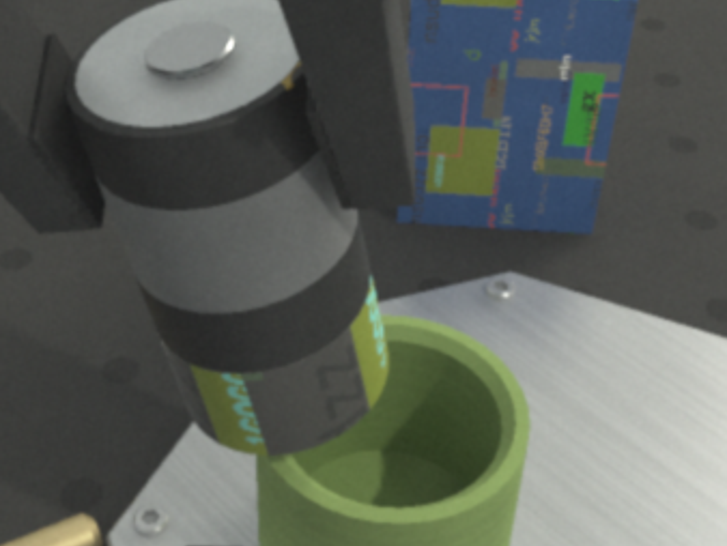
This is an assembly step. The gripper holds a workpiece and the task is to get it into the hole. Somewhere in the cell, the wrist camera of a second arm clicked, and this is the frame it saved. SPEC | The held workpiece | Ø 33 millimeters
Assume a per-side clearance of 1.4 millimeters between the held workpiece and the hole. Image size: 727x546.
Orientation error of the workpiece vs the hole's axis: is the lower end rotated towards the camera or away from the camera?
Away
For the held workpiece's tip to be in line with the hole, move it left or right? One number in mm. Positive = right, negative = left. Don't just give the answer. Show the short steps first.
Lower end at (286, 372), hole at (391, 409)
Gap along the axis ≈ 6.3 mm
Pushed straight in, it lands at (286, 399)
Its miss has a component of 105.3 px left
Scale that way ≈ 6.18 px/mm
Offset = 105.3 / 6.18 = 17.0 mm
=> 17.0
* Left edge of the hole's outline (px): (281, 406)
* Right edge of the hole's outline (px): (502, 413)
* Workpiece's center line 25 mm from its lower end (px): (252, 259)
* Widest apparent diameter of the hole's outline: 222 px
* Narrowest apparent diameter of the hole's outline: 165 px
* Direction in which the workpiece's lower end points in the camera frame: [0.17, 0.74, 0.65]
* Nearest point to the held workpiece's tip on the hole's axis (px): (393, 382)
